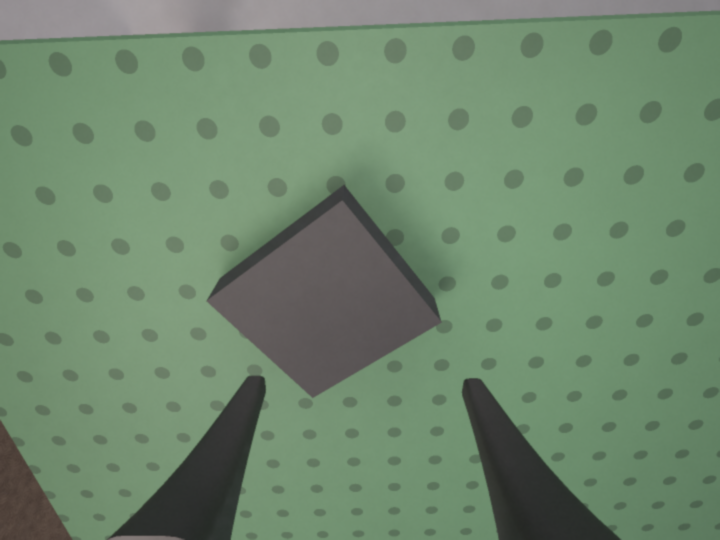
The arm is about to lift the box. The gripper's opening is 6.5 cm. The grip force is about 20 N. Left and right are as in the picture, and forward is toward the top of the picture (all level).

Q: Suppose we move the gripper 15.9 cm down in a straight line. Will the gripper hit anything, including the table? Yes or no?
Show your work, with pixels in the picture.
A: Path of the gripper's tip: (364, 385) to (362, 213)
Height above the table: 14.6 cm to -1.3 cm
After 11.7 cm, a finger hits the box at (302, 233).
Answer: Yes
